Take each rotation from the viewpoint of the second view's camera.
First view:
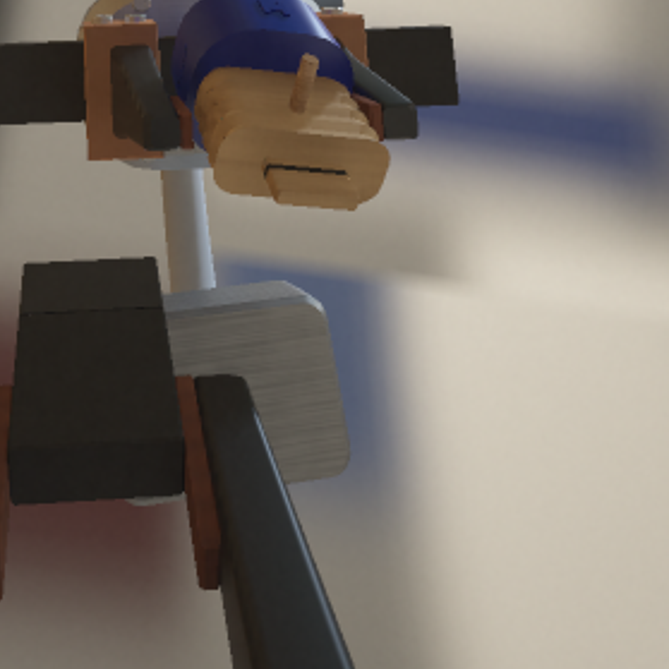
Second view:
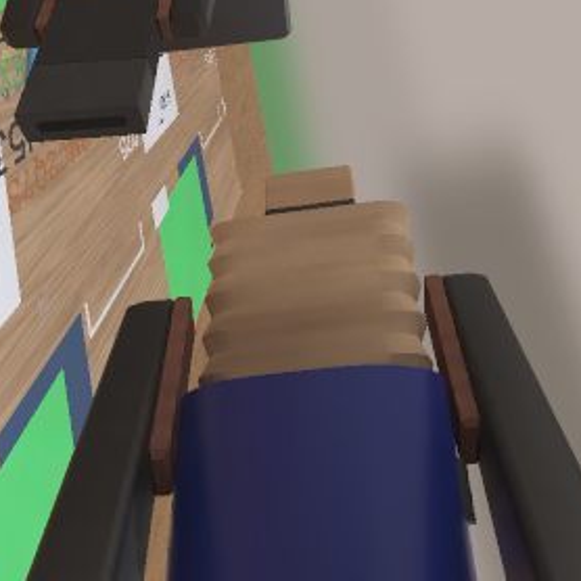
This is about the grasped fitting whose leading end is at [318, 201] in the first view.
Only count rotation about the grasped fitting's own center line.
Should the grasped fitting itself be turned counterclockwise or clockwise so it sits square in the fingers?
Clockwise
